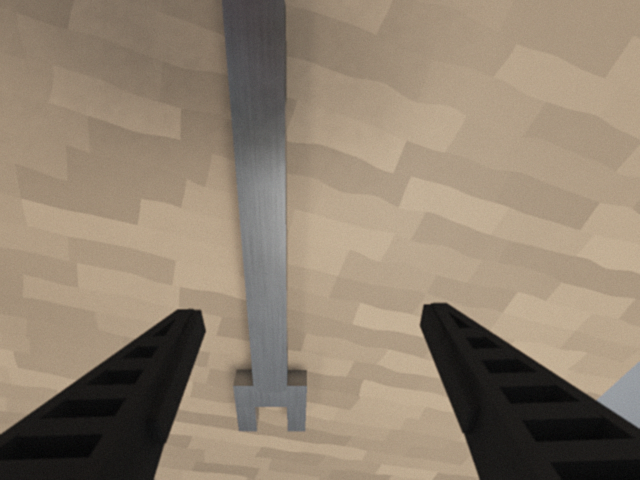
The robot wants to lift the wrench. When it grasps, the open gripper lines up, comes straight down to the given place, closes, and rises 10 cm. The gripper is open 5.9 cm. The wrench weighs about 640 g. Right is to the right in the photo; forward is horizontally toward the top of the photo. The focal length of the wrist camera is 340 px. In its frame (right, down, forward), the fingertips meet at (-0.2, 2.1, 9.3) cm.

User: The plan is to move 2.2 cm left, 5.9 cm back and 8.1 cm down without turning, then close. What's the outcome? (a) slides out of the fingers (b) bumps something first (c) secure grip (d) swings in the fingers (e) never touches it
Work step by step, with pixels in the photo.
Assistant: Open fingertips: (220, 299) and (325, 297)
Their height above the table: 0.8 cm
Way in: clear.
The fingers overlap it by 0.5 cm from their tips.
Width at the pads: 2.1 cm
Once gripped, the pads press on it head-on.
Weight: about 640 g
Center of mass: (267, 297), 0.1 cm horizontally from the middle of where it's gripped
The pads can hold that.
Answer: c

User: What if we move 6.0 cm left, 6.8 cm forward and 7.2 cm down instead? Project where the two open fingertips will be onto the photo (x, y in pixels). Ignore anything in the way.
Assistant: (53, 35) and (222, 34)

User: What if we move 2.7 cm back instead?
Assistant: (219, 386) and (407, 380)

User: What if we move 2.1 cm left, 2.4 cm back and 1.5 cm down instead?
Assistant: (167, 343) and (339, 338)
